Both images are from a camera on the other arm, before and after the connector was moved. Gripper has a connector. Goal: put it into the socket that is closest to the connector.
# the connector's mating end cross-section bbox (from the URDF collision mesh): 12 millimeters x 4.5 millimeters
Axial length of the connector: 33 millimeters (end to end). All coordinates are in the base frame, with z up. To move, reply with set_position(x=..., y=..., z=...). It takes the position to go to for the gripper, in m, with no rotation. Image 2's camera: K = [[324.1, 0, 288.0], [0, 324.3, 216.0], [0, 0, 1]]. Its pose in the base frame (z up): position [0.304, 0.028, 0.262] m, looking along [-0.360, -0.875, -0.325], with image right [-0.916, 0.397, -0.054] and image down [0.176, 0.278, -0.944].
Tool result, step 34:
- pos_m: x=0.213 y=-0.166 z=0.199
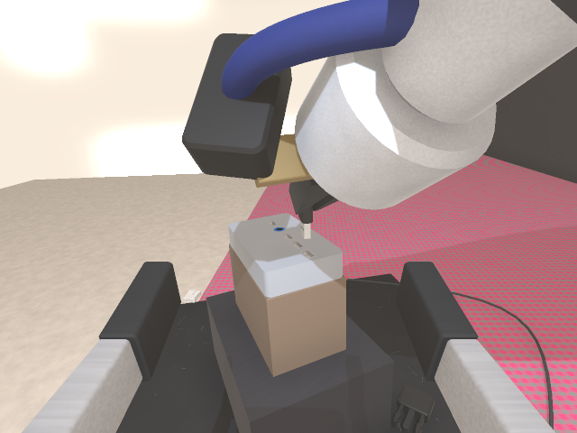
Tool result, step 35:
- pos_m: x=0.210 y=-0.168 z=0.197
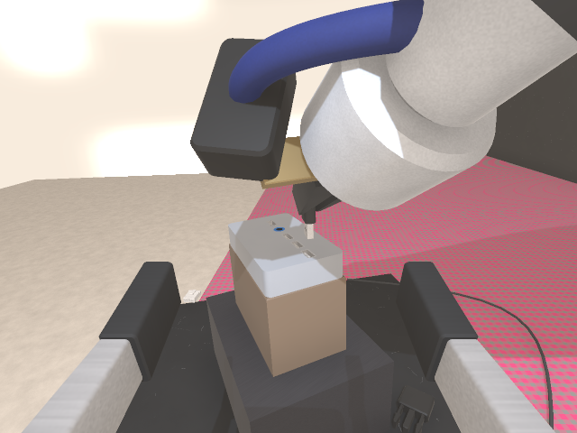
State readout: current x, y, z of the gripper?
x=0.210 y=-0.168 z=0.197
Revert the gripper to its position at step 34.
set_position(x=0.213, y=-0.166, z=0.199)
